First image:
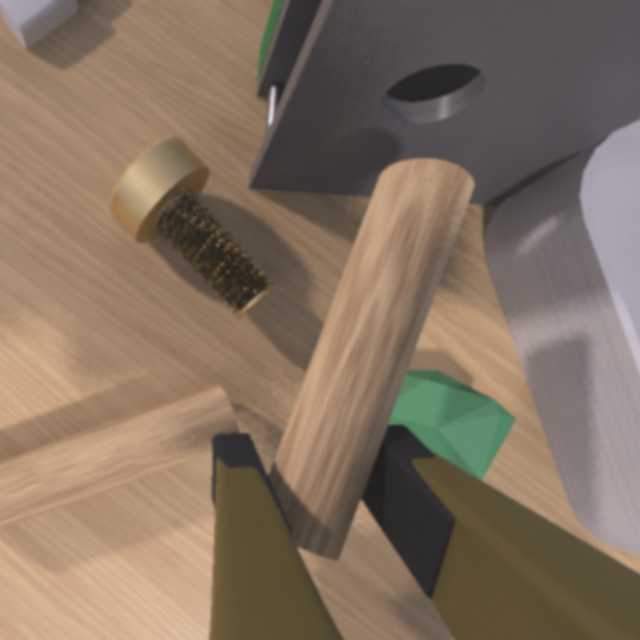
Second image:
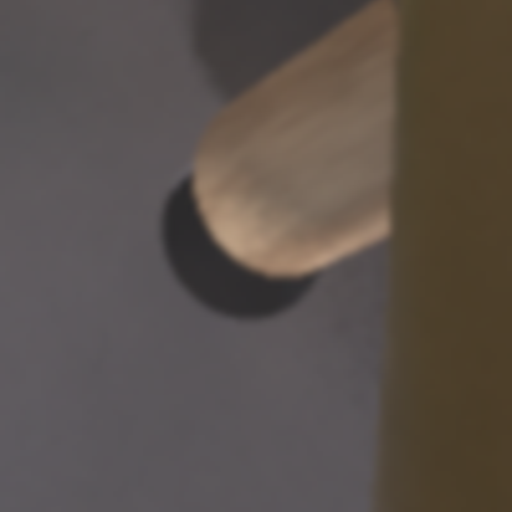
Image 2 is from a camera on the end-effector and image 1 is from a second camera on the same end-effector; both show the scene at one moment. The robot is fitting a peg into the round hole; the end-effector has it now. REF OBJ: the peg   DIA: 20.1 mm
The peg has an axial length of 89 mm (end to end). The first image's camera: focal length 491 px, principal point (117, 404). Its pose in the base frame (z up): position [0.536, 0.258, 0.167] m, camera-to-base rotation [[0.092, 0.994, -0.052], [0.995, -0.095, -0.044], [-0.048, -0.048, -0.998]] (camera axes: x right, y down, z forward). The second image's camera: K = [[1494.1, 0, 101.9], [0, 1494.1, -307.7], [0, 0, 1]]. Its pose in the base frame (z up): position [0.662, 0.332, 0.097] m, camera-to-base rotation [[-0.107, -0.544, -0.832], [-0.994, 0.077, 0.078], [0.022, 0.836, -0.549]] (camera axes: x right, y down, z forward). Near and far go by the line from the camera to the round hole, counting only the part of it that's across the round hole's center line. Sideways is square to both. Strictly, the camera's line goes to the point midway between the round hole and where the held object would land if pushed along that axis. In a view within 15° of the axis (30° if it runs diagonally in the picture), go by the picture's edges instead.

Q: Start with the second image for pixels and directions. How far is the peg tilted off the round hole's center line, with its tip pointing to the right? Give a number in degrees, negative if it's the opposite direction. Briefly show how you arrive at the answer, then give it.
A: Tip at (274, 183)
20 mm back along its center line: (357, 135)
If it were straight, that would be at (307, 130)
The difference has a component of 50.9 px to the right
At about 9.43 px/mm, that's 50.9 / 9.43 = 5.4 mm
Its tail end leans asin(5.4 / 20) = 16° that way, so its tip points to the left
Answer: -16
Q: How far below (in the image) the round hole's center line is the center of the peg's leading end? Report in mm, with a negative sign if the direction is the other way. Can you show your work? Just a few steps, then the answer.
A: Tip at (274, 183), round hole at (243, 231)
Gap along the axis ≈ 21.7 mm
Pushed straight in, it lands at (243, 230)
Its miss has a component of 0.8 px toward the top of the picture
Scale that way ≈ 8.11 px/mm
Offset = 0.8 / 8.11 = 0.1 mm
Answer: -0.1
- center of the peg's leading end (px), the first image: (423, 185)
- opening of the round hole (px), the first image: (430, 96)
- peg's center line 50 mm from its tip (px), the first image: (351, 382)
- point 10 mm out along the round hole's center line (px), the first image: (427, 137)
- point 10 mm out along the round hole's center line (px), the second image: (257, 210)
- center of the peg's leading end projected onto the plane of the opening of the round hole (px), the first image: (429, 97)
